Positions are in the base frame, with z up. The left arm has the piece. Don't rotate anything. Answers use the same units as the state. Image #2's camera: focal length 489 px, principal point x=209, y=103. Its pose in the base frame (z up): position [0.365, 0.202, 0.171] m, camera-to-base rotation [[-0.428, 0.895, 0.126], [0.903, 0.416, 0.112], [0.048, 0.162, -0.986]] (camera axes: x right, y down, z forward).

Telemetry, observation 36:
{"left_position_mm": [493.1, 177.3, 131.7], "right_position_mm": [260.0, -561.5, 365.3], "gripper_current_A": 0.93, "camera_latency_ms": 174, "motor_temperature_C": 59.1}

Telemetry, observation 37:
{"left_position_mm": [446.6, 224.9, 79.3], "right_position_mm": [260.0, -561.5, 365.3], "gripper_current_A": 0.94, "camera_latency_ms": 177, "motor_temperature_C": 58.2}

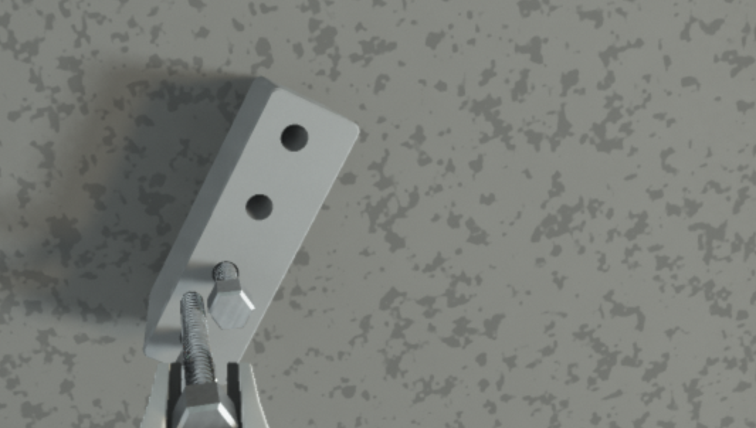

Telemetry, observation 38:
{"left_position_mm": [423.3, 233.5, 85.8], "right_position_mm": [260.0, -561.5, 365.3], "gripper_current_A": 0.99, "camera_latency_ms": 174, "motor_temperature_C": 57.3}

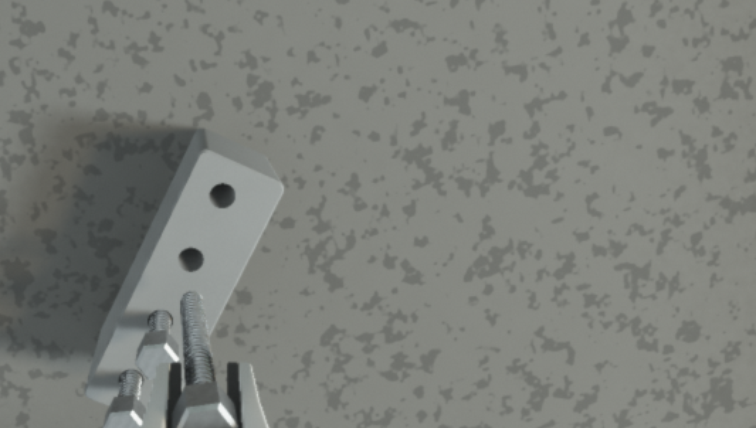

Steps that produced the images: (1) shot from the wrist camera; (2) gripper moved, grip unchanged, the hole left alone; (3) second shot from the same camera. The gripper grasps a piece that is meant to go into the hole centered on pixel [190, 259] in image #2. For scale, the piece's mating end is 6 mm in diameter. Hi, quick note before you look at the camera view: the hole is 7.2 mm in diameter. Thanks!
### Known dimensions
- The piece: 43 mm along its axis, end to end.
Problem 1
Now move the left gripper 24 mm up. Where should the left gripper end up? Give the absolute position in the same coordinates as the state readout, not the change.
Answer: [423.3, 233.5, 109.8]
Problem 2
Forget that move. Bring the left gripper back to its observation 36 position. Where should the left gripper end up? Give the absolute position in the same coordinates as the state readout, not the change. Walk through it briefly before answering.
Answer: Now at [423.3, 233.5, 85.8]
Move by [69.8, -56.2, 45.9]
x: 423.3 + 69.8 = 493.1
y: 233.5 - 56.2 = 177.3
z: 85.8 + 45.9 = 131.7
Answer: [493.1, 177.3, 131.7]
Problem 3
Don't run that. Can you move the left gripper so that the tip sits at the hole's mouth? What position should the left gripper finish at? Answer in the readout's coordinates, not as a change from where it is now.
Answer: [419.3, 231.6, 72.5]
